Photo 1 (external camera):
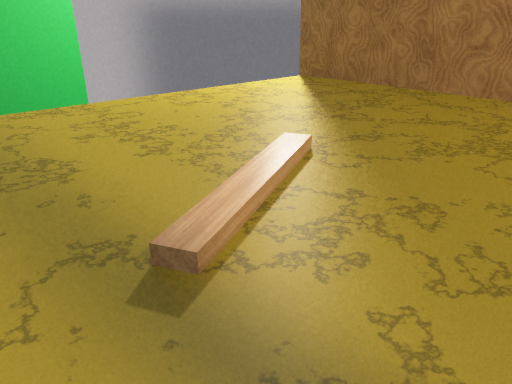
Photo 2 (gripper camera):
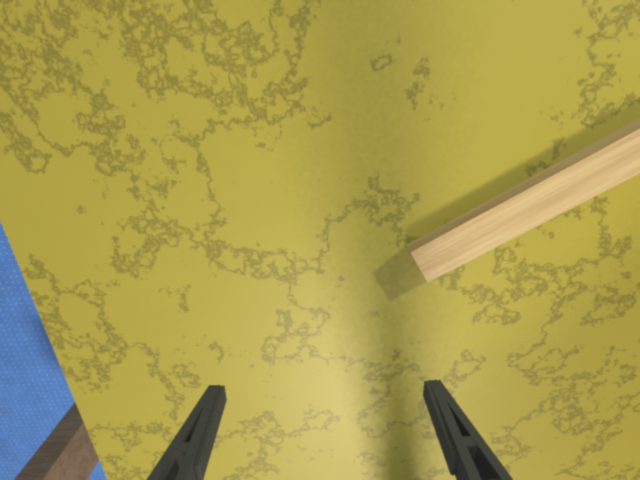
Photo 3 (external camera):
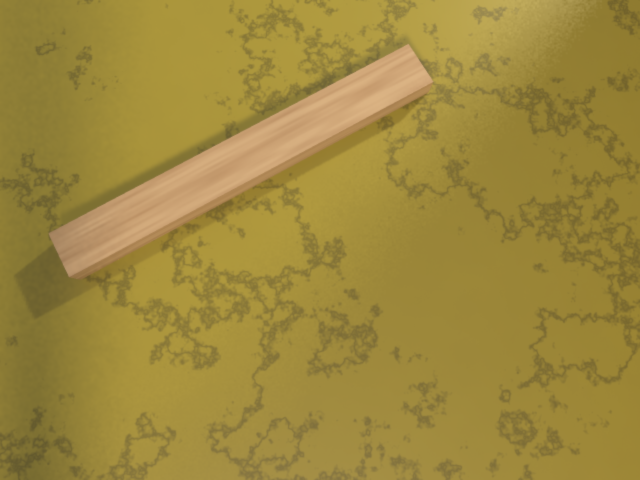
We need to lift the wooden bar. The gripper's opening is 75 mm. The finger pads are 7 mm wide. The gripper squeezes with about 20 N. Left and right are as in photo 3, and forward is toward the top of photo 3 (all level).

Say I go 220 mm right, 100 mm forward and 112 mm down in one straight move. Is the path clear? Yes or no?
Yes
